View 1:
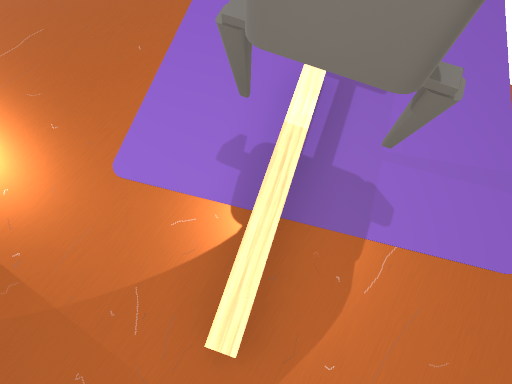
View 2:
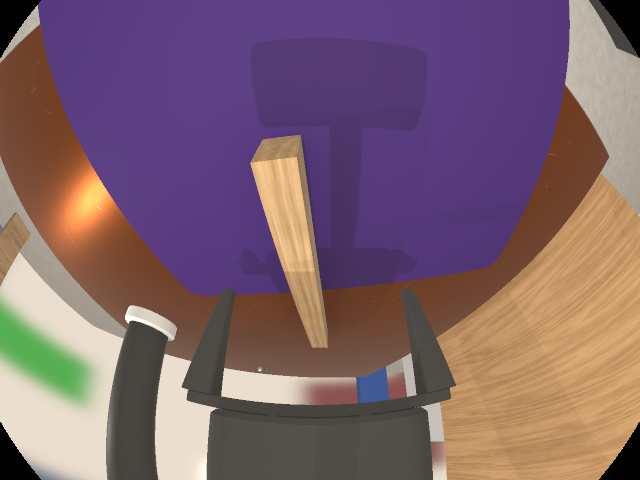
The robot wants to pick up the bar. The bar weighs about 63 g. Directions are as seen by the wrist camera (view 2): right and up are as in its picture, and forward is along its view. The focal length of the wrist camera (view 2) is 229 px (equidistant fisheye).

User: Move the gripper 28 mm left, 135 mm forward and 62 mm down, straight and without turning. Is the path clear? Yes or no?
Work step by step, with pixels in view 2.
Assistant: Path of the gripper's tip: (318, 293) to (295, 317)
Height above the table: 39 mm to -9 mm
After 124 mm, a finger hits the table at (347, 315).
Answer: No

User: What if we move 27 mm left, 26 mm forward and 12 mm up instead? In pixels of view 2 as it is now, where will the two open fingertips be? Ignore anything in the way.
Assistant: (212, 265) and (350, 266)

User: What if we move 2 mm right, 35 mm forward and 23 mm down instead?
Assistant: (256, 311) and (386, 309)

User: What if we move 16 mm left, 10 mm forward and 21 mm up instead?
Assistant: (216, 253) and (372, 253)

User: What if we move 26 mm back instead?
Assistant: (216, 302) and (419, 301)

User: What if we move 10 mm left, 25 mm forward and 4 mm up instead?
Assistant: (233, 276) and (374, 277)

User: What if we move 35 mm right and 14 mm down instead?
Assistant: (294, 316) and (449, 307)

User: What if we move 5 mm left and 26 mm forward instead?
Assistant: (241, 282) and (381, 282)

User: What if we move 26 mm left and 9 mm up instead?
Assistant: (196, 274) and (357, 276)
